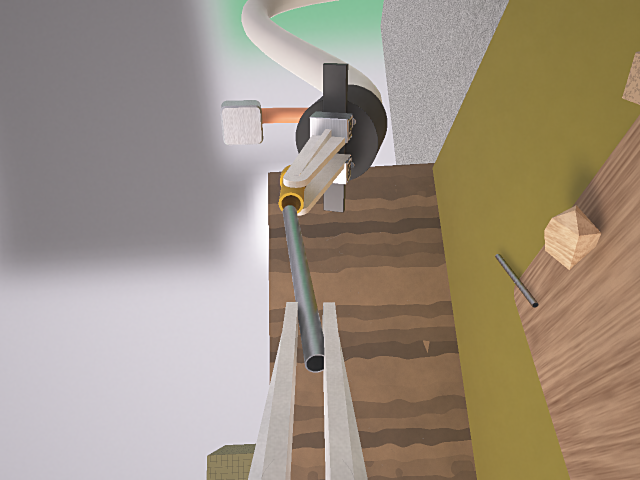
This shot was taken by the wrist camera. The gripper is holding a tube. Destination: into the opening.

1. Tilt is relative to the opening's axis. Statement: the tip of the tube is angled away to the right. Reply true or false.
false

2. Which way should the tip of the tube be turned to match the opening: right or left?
Right

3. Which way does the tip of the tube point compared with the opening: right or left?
Left

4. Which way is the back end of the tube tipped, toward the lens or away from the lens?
Toward the lens

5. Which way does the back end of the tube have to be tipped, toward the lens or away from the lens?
Away from the lens

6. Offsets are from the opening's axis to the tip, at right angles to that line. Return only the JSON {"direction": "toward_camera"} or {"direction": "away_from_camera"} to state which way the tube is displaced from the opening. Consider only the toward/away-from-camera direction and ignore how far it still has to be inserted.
{"direction": "toward_camera"}

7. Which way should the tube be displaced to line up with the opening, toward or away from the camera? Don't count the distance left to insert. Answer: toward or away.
away
